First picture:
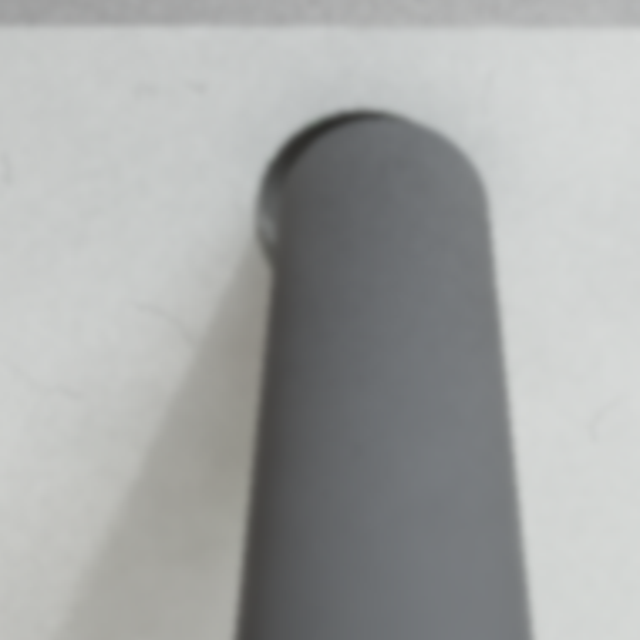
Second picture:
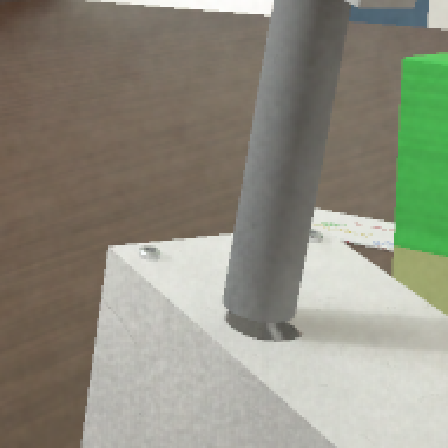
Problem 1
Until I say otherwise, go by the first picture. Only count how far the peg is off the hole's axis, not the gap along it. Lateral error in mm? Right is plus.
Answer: 1.3 mm
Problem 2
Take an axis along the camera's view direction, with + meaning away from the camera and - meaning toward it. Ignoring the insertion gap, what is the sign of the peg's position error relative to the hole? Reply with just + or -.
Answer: -
